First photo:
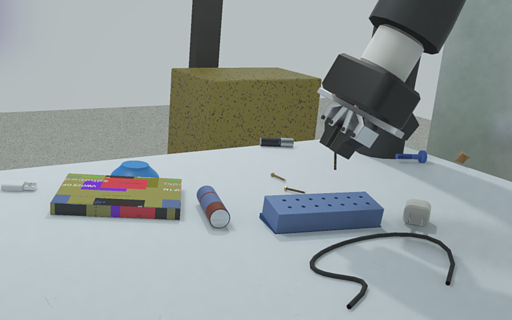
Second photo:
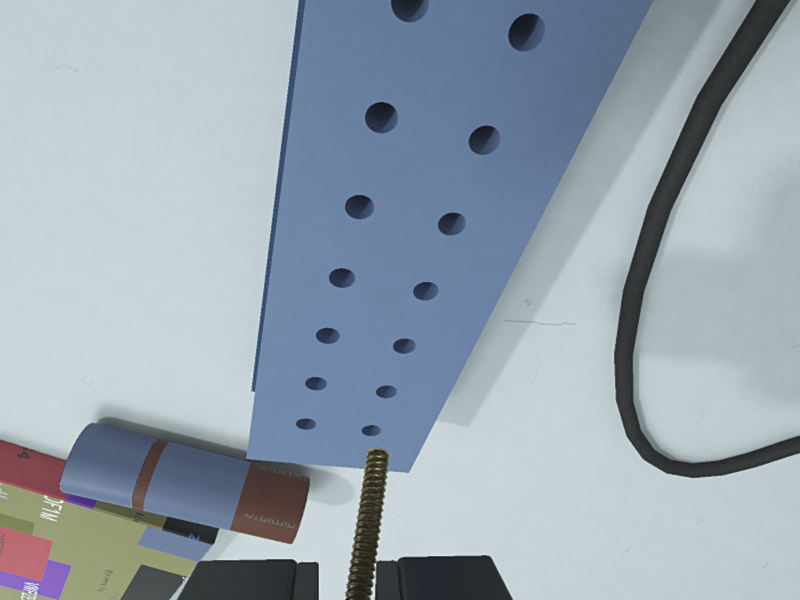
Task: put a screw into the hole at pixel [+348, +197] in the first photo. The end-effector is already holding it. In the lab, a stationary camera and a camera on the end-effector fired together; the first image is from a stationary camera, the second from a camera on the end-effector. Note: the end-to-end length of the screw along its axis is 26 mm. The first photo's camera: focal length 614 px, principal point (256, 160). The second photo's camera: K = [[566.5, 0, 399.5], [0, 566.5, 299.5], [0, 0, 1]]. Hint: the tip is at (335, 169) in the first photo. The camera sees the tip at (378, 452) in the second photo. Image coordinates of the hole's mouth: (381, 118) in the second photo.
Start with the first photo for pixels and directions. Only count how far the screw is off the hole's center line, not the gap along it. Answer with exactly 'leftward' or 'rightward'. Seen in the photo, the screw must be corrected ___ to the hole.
rightward

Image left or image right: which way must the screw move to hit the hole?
Image right

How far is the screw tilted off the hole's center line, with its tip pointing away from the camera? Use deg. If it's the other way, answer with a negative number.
-2.8

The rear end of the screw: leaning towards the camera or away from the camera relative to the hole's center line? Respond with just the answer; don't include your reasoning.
away

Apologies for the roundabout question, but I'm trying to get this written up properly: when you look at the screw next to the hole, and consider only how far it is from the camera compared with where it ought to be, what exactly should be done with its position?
Move it farther from the camera

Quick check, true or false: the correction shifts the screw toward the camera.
False

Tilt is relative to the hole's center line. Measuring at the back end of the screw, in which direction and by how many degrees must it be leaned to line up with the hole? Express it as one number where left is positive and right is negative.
-9.5°

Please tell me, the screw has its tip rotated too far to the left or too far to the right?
Too far to the right.
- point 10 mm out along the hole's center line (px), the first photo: (350, 189)
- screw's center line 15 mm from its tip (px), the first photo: (335, 155)
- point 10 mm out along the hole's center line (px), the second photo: (383, 155)
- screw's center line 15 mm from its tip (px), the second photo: (360, 583)
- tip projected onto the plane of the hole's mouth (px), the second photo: (374, 265)
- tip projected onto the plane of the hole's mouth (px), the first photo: (328, 200)
